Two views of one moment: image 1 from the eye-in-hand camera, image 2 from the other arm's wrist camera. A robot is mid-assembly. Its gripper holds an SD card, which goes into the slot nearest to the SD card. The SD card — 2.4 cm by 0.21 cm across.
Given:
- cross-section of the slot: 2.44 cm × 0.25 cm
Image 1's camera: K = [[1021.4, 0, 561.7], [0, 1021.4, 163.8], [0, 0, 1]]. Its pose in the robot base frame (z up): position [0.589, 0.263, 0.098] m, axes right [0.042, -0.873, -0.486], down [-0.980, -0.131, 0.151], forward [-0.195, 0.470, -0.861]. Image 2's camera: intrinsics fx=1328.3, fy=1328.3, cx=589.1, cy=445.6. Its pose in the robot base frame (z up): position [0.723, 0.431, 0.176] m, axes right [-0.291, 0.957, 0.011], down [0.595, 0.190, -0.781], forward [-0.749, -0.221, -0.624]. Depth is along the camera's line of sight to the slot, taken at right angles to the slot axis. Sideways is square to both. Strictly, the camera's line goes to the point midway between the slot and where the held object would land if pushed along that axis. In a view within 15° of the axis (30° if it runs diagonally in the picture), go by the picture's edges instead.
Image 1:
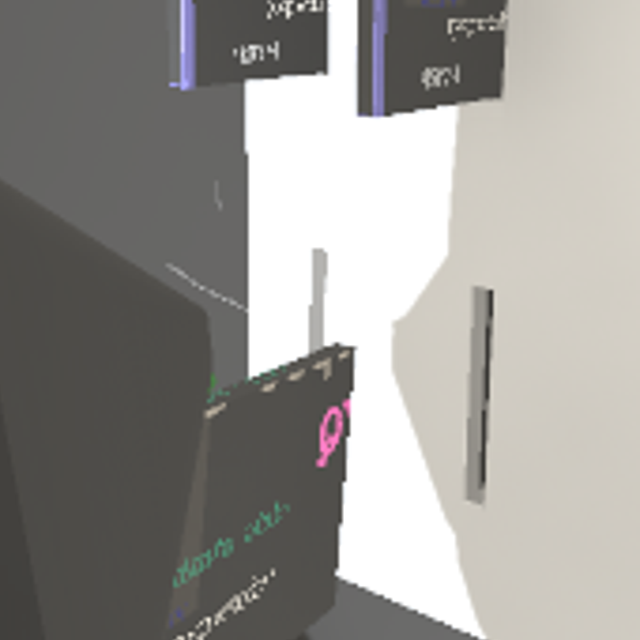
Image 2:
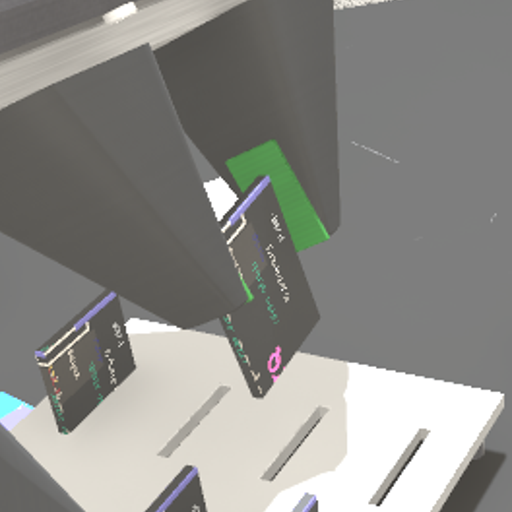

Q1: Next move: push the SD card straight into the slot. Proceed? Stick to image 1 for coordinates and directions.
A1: Not yet. Tilt the SD card's back end 10° away from the camera, pivoting on its leading end. Move the SD card 0.9 mm down in the image and 1.0 mm toward the camera. Then guide it straight in.
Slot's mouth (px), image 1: [477, 399]
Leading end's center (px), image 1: [336, 474]
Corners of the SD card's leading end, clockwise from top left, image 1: [337, 342], [357, 346], [336, 605], [316, 598]
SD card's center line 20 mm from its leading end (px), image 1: [180, 572]
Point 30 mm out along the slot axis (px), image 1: [269, 528]
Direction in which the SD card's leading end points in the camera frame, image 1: [0.35, -0.06, 0.94]
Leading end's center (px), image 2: [288, 357]
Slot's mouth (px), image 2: [295, 441]
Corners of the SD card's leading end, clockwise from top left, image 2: [311, 317], [321, 318], [263, 399], [253, 398]
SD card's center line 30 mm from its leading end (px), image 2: [234, 222]
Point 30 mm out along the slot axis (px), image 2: [274, 313]
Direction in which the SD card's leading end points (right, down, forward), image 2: [0.16, 0.73, 0.66]
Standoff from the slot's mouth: 20.5 mm
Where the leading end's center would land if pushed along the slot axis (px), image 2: [301, 442]
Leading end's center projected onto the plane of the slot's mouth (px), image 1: [466, 395]
